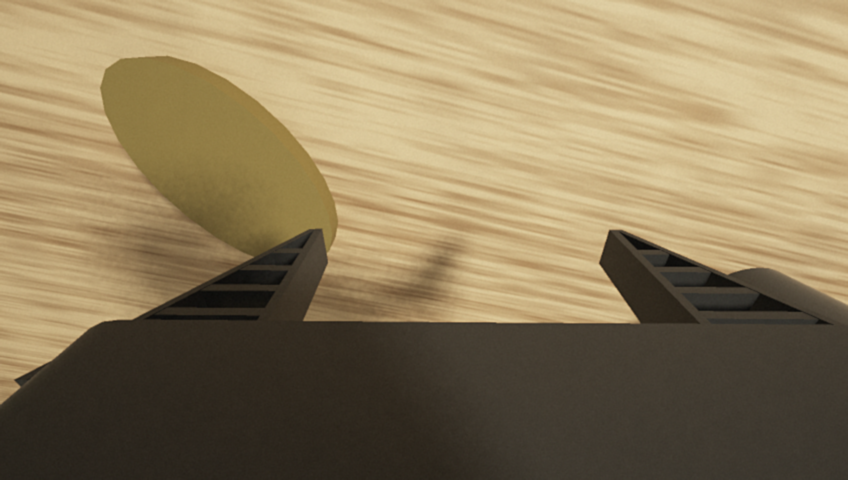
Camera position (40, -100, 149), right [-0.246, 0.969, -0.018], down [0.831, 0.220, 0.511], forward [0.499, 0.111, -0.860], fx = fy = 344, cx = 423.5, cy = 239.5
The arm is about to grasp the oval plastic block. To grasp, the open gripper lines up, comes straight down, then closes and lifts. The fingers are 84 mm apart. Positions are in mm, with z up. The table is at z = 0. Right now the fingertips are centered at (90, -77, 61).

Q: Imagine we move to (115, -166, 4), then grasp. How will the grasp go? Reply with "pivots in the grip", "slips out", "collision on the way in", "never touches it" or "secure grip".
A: secure grip

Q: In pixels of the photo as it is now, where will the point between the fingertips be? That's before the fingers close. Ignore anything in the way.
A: (247, 182)

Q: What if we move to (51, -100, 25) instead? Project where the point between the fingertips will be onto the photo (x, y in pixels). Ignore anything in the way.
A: (422, 74)

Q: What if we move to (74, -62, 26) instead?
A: (508, 168)

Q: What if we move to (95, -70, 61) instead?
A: (478, 263)

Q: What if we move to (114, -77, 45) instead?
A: (440, 277)

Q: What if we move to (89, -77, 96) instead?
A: (478, 330)

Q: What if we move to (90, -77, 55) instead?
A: (460, 235)

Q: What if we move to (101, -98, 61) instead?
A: (388, 258)
